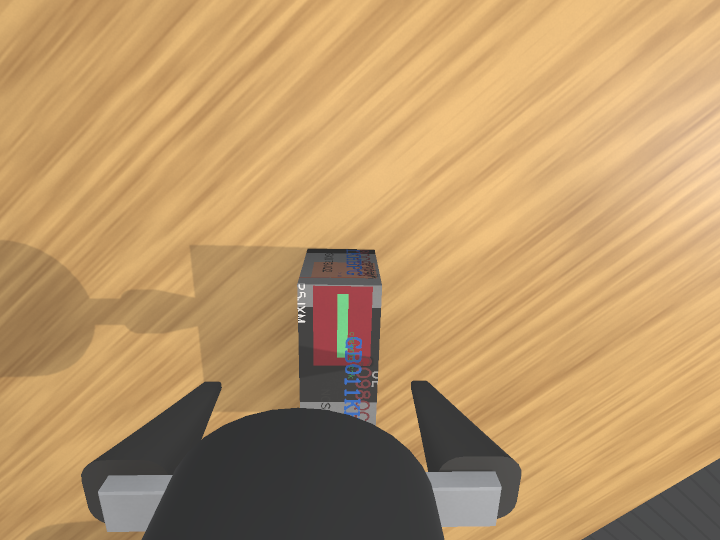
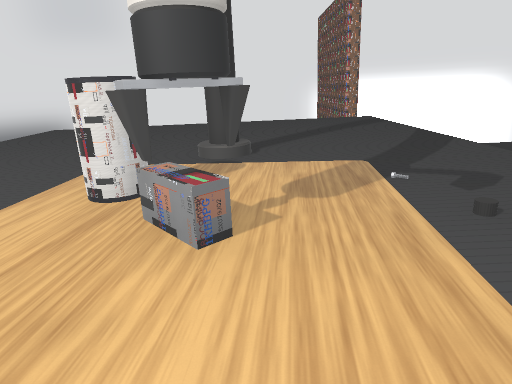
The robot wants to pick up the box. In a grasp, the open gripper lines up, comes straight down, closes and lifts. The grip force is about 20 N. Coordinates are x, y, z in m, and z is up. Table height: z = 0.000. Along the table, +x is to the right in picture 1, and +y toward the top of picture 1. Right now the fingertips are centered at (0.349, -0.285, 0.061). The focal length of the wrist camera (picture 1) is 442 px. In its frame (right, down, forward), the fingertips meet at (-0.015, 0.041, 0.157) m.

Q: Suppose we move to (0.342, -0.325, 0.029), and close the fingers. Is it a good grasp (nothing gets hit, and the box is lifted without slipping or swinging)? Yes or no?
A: Yes
